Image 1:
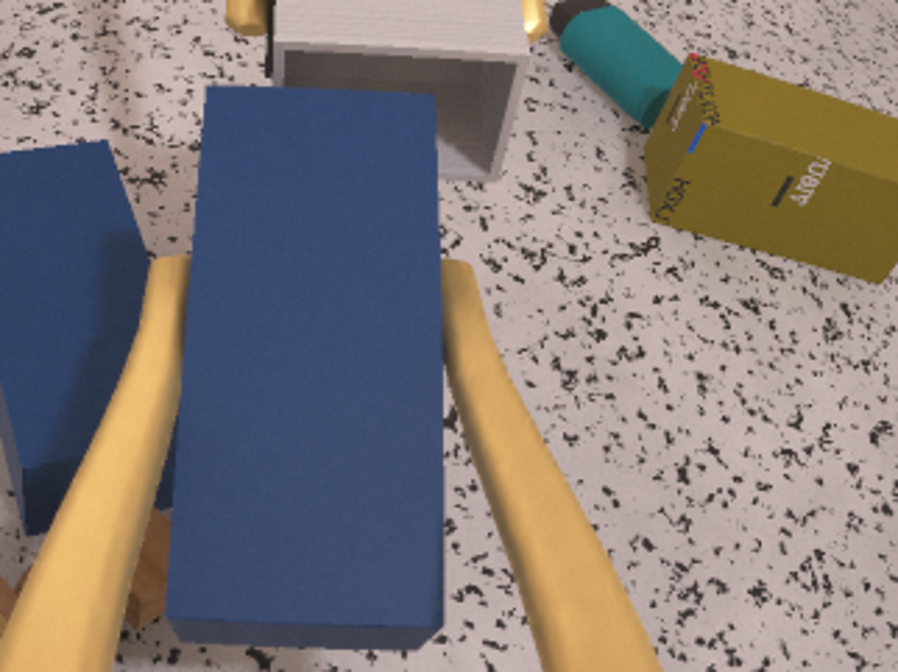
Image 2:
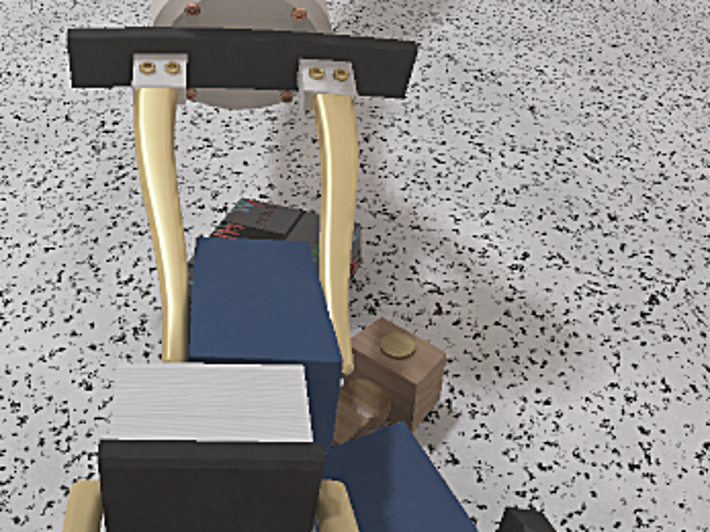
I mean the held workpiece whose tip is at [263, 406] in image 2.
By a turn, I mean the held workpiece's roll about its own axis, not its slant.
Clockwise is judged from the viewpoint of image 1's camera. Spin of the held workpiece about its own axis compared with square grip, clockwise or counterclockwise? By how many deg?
0.0°

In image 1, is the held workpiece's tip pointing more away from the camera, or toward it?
Away
